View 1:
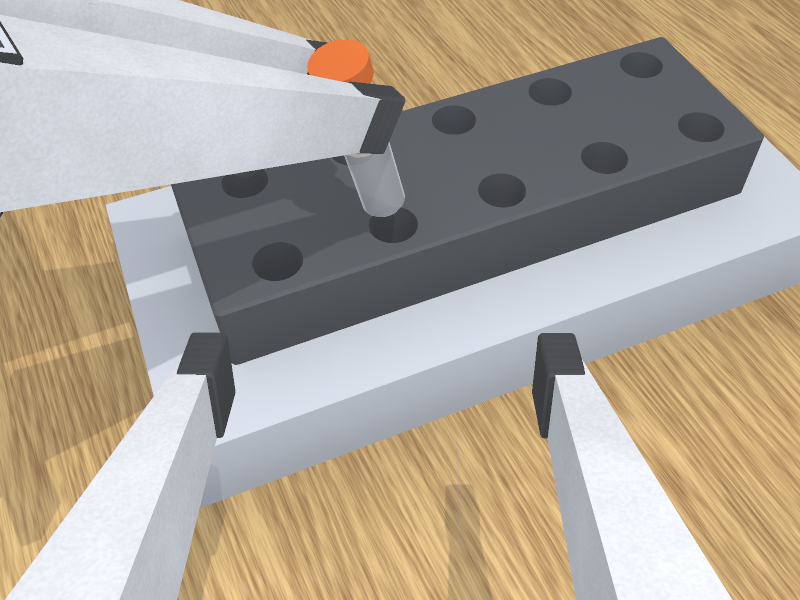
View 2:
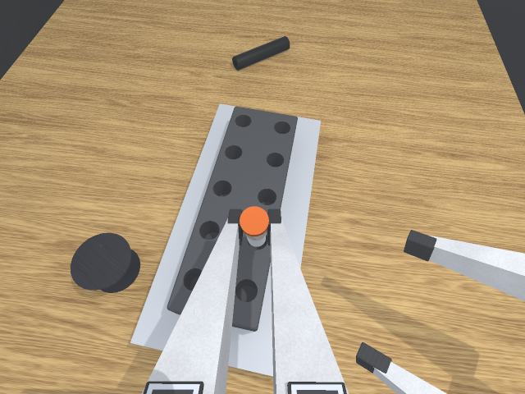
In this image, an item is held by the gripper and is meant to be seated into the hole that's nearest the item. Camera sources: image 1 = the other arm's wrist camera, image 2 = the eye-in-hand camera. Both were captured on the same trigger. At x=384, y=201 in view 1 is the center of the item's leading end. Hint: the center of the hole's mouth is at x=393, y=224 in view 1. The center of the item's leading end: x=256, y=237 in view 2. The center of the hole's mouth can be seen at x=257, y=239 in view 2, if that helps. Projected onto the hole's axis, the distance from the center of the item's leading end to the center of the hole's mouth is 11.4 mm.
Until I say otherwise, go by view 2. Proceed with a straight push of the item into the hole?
Not yet. Swing the item's rear end 10° away from the camera, pivoting on its tip. Shift the item 2.4 mm away from the camera. Then push it straight in.
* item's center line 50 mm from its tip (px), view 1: x=344, y=82
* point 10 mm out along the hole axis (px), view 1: x=392, y=203
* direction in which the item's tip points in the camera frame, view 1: [0.19, 0.54, 0.82]
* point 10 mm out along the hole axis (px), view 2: x=257, y=235
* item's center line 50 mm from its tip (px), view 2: x=254, y=223
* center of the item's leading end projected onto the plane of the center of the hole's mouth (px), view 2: x=256, y=242
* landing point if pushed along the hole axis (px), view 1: x=385, y=226
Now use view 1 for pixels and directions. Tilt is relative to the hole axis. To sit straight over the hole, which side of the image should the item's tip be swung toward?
Left
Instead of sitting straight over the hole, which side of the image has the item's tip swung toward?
Right
